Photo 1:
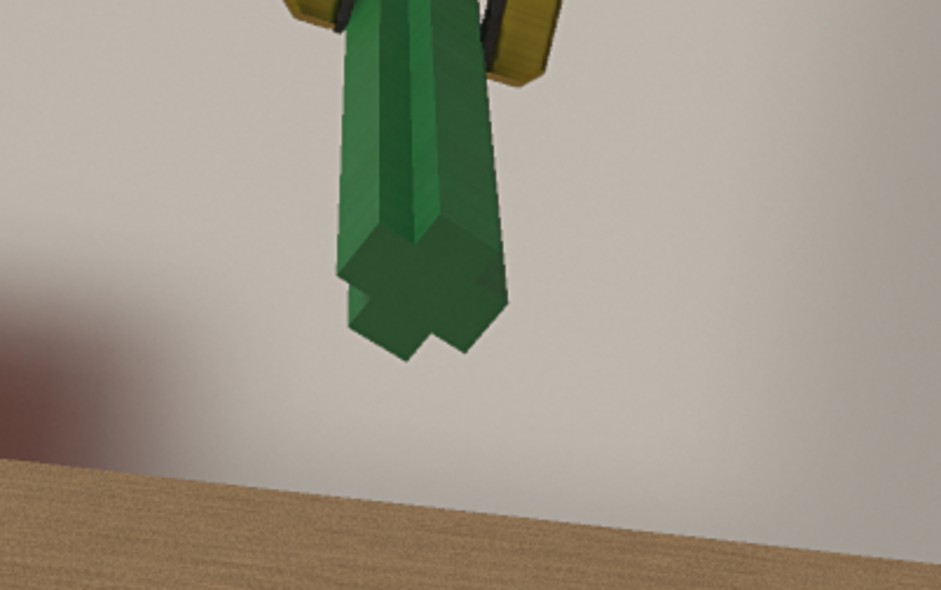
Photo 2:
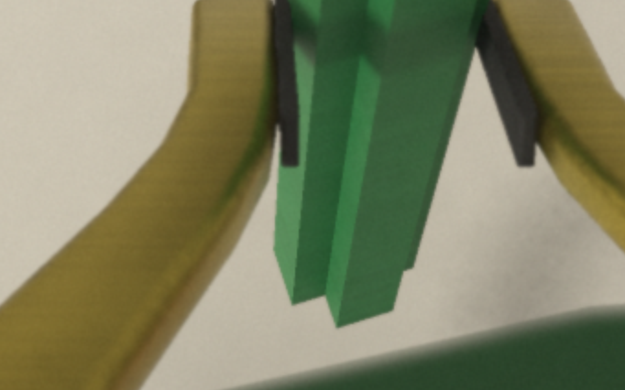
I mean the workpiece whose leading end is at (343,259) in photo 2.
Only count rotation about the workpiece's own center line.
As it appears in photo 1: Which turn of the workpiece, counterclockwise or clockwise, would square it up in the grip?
Counterclockwise

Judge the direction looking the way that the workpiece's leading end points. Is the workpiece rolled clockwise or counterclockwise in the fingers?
Counterclockwise
